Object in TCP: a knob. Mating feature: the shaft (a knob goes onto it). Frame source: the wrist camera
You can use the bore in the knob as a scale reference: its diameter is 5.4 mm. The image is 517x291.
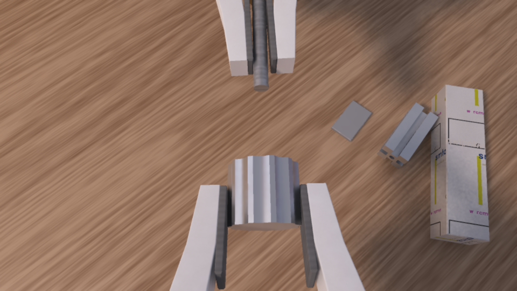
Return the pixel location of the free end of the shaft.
(261, 88)
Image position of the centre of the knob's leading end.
(263, 165)
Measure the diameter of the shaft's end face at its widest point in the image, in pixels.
15 px
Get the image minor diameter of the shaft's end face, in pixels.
7 px
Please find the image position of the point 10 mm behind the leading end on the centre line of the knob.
(263, 197)
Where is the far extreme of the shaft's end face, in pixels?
(261, 91)
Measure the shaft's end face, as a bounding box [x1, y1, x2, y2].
[253, 84, 268, 91]
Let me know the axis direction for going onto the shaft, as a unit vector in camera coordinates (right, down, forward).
[-0.02, -0.95, 0.32]
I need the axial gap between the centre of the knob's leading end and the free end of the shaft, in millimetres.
26.8 mm
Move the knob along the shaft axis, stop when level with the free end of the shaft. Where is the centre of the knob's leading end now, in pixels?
(261, 88)
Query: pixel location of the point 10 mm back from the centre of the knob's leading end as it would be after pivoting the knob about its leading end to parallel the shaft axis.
(263, 197)
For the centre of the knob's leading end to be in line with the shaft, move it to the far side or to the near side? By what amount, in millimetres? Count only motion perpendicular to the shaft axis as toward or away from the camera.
near side, 0.1 mm
